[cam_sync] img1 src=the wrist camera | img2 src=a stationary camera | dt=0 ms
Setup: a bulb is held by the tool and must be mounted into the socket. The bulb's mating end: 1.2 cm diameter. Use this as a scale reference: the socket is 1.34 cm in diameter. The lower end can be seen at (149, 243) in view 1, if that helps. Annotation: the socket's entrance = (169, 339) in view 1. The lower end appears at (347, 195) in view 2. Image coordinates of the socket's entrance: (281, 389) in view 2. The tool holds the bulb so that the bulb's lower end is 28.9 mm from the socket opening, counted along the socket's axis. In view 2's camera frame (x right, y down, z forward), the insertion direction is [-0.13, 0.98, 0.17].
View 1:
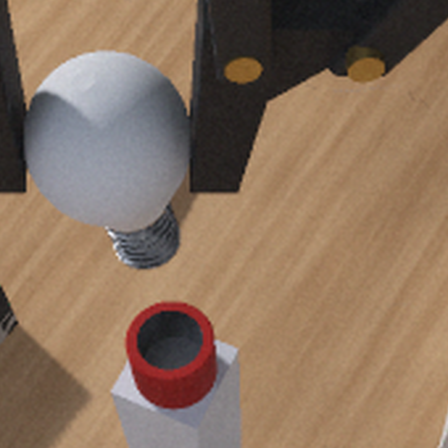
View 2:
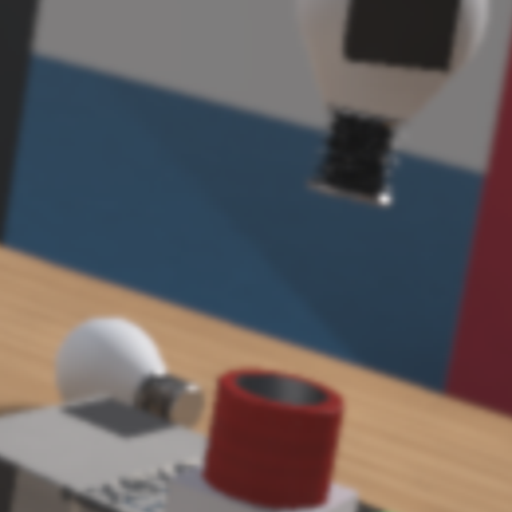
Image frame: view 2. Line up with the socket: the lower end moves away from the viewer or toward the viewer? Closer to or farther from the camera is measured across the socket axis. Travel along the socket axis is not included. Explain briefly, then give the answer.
View 2: lower end at (347, 195), socket at (281, 389)
View 1: lower end at (149, 243), socket at (169, 339)
Let g be the gap along the axis, d the offset away from view 2's camera, and s the offset to the right in view 2
s ≈ 4.3 mm
In view 2 it looks 28.2 mm out along the axis: 0.96 g + 0.28 d = 28.2
In view 1 it looks -0.7 mm across the axis (right is positive): -0.97 d + 0.25 s = -0.7
Solving: g = 28.8 mm, d = 1.8 mm
So: Toward
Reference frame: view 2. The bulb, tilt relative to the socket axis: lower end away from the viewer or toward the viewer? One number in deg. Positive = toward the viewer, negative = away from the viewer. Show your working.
If it were straight, the bulb would be seen about 78° from end-on
It's seen about 87° from end-on
Its top leans 87 - 78 = 9° away from the viewer, so its lower end points toward the viewer
So: 9
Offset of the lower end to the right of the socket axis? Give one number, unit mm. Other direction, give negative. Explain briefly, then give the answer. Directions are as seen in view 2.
Lower end at (347, 195), socket at (281, 389)
Gap along the axis ≈ 28.9 mm
Pushed straight in, it lands at (312, 391)
Its miss has a component of 31.2 px to the right
Scale that way ≈ 7.21 px/mm
Offset = 31.2 / 7.21 = 4.3 mm
So: 4.3
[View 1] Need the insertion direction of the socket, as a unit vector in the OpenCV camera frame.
[0.10, 0.38, 0.92]
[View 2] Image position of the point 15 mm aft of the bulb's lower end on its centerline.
(371, 90)
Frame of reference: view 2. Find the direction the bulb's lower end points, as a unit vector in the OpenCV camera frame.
[-0.21, 0.98, 0.04]
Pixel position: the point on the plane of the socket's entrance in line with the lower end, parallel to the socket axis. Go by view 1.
(163, 320)
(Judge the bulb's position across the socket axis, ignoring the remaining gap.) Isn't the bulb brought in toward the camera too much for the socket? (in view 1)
No
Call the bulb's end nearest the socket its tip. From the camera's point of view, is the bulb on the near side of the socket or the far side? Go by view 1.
The far side.
